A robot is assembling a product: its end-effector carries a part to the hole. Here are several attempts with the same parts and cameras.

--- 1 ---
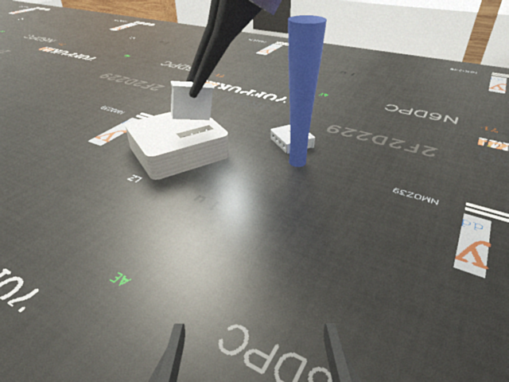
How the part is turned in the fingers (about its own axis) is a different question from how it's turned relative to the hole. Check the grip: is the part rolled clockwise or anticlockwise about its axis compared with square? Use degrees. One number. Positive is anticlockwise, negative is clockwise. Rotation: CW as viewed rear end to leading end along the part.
0
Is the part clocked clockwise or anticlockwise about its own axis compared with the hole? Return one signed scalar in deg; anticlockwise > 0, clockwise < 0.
-13
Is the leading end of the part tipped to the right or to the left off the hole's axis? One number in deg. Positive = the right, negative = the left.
-10
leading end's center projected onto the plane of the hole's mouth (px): (192, 131)
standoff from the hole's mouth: 11.3 mm

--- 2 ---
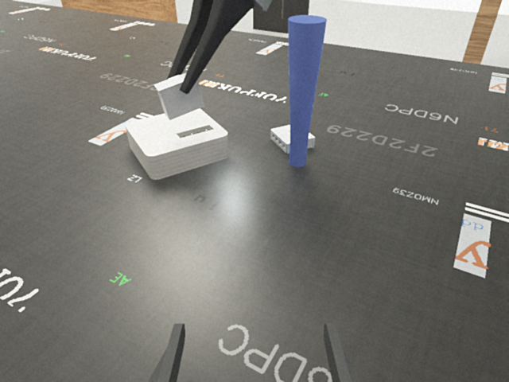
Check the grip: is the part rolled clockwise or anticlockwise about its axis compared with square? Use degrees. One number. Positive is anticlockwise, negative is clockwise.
-10
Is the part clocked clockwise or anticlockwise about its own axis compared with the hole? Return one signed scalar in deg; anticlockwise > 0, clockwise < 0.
-1
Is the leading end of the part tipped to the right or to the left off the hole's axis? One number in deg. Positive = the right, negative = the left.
7
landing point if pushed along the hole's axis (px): (187, 133)
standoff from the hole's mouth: 17.8 mm

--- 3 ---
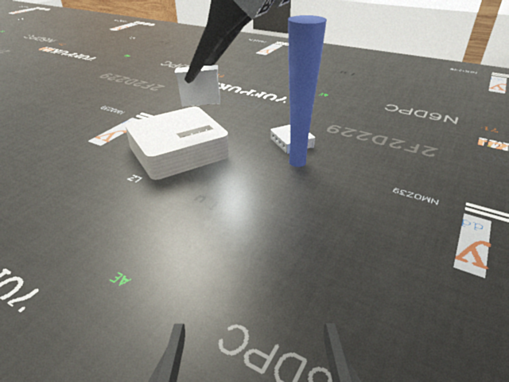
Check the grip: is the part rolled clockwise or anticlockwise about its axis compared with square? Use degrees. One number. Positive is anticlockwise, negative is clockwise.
30
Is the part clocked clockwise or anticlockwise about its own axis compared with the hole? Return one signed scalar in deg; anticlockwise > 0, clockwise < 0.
-28
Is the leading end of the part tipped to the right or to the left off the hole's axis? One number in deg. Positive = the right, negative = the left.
3
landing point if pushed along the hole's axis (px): (204, 129)
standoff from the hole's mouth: 21.3 mm

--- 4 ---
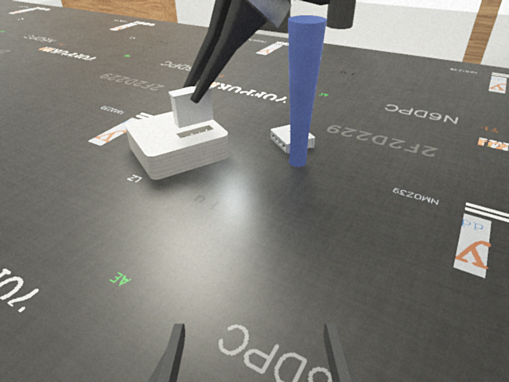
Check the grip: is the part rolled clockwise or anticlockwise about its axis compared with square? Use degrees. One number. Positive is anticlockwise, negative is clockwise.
0
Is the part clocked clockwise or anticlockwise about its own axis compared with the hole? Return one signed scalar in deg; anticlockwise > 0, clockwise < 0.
0
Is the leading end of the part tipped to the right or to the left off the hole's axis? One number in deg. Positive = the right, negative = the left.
0
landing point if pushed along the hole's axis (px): (195, 131)
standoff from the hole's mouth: 7.4 mm

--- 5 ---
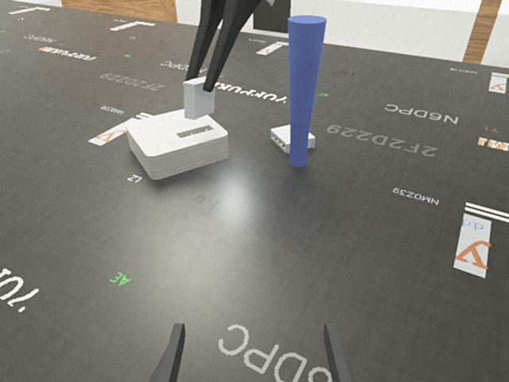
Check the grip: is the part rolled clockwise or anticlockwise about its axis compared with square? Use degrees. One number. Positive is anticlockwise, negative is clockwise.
13
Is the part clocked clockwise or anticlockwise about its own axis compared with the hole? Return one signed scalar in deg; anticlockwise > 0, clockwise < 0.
35
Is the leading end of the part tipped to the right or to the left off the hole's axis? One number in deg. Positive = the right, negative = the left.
-7
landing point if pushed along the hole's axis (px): (201, 132)
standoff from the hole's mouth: 13.9 mm

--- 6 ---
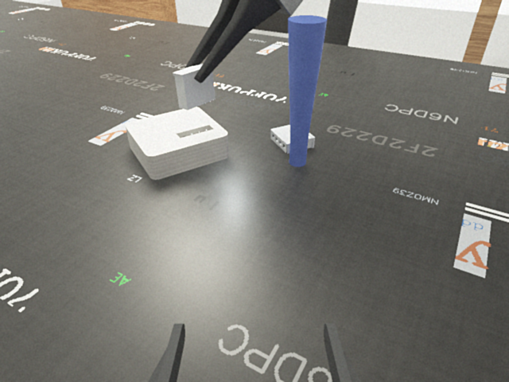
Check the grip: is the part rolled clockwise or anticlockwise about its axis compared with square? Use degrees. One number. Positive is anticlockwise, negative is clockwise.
20
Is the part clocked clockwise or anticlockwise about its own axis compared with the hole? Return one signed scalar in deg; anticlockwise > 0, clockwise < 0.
20
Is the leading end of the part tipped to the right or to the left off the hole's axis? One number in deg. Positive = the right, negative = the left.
1
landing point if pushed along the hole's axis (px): (200, 132)
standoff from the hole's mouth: 22.1 mm

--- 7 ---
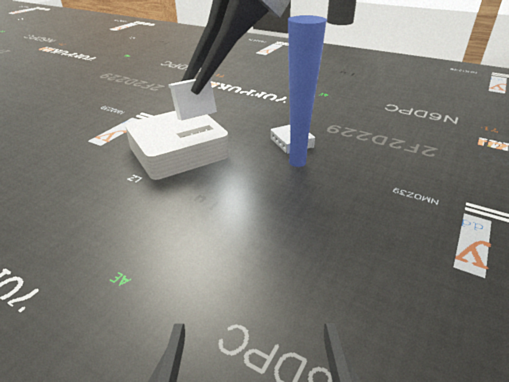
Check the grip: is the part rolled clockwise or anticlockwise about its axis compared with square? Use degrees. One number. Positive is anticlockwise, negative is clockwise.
0
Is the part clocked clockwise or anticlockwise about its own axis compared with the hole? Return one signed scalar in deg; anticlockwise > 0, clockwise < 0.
0
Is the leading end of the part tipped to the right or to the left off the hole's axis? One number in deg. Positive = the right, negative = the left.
6
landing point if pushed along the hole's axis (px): (199, 134)
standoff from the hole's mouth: 14.4 mm

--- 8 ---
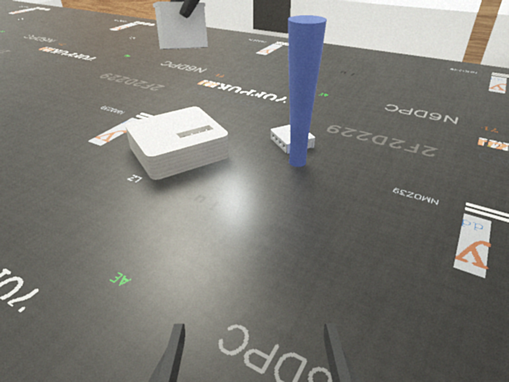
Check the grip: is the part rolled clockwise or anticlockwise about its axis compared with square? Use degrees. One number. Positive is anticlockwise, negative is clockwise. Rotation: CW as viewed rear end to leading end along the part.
-1
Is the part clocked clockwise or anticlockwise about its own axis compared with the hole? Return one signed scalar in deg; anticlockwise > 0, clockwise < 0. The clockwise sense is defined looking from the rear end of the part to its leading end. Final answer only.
1
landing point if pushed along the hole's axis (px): (195, 144)
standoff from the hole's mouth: 65.2 mm
